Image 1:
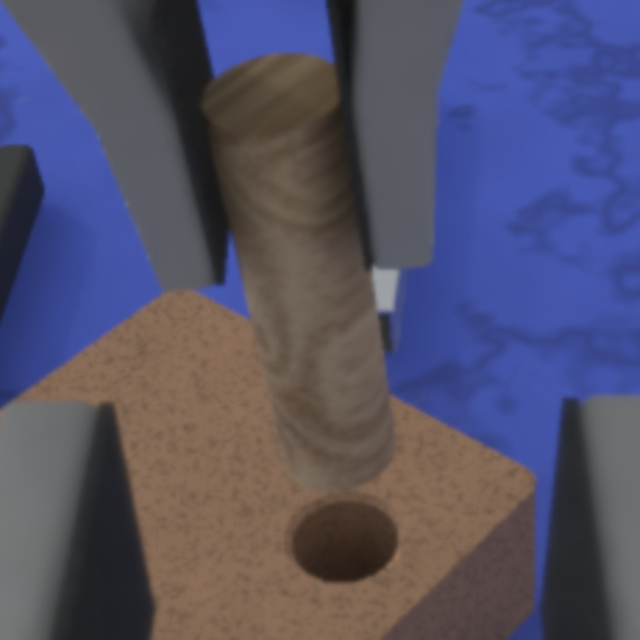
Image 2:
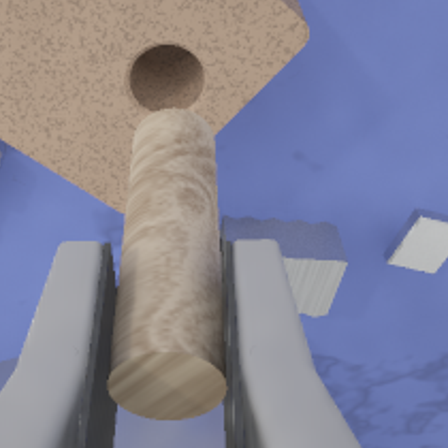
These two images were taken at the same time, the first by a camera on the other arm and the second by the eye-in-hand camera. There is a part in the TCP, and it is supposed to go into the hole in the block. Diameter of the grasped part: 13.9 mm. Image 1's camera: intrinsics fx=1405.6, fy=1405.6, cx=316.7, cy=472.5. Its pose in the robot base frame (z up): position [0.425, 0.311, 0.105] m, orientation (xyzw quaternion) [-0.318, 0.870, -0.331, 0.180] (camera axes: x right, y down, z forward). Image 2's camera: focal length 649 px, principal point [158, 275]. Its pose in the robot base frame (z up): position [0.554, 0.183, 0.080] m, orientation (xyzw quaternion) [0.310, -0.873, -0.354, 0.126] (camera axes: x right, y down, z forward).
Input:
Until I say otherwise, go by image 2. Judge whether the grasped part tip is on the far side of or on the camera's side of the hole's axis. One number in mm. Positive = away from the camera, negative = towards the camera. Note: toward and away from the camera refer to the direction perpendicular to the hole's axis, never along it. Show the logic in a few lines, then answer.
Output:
Image 2: tip at [174, 144], hole at [167, 83]
Image 1: tip at [339, 448], hole at [344, 536]
Let g be the gap along the axis, d the offset away from image 2's camera, and s the offset to the right in image 2
s ≈ 1.0 mm
In image 2 it looks 10.0 mm out along the axis: 0.46 g + 0.89 d - 0.01 s = 10.0
In image 1 it looks 10.6 mm out along the axis: 0.66 g - 0.74 d - 0.08 s = 10.6
Solving: g = 18.2 mm, d = 1.8 mm
Final answer: +1.8
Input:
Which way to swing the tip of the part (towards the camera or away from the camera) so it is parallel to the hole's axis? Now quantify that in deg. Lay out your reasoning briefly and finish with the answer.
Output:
If it were straight, the part would be seen about 33° from end-on
It's seen about 34° from end-on
Its back end leans 34 - 33 = 1° away from the camera, so its tip points towards the camera
Final answer: away, 1°
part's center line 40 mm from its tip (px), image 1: [288, 176]
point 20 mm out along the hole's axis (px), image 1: [329, 427]
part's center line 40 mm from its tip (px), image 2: [168, 324]
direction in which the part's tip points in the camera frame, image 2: [0.03, -0.71, 0.70]
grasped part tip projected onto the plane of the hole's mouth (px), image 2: [172, 91]
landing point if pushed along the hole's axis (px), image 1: [351, 546]
